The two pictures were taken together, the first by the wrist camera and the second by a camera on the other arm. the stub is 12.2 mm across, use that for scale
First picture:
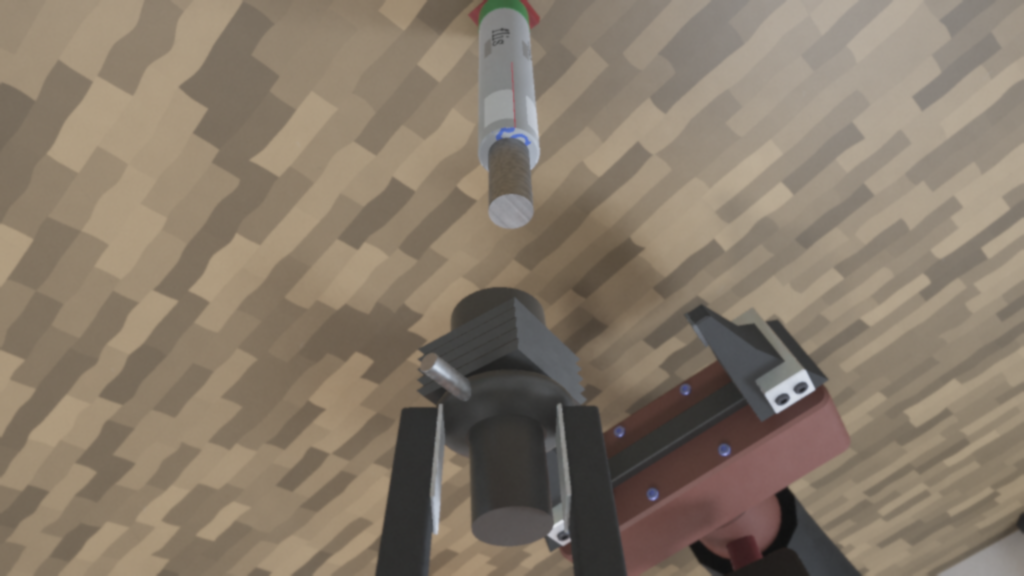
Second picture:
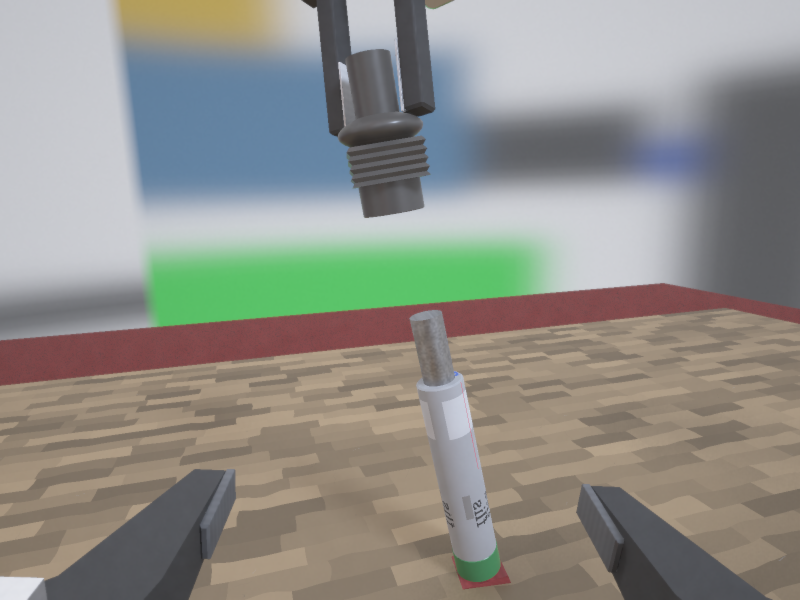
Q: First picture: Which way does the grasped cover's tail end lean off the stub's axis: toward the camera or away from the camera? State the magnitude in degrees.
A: Toward, 1°
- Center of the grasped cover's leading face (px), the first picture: (497, 319)
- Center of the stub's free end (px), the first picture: (511, 211)
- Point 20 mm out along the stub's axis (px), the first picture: (513, 263)
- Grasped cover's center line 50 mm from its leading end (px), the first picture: (512, 516)
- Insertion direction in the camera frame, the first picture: [-0.03, -0.72, 0.69]
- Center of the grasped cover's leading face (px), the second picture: (394, 212)
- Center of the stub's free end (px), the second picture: (425, 315)
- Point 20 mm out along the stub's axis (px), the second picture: (414, 262)
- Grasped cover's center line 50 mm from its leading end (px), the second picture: (368, 62)
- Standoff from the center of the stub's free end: 38.9 mm
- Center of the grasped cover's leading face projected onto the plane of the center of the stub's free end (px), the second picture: (416, 315)
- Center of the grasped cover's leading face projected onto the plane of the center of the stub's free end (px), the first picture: (495, 211)

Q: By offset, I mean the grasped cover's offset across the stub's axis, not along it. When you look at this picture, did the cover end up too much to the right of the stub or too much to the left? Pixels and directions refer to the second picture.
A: left

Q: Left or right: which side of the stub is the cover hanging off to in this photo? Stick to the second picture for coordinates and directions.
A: left
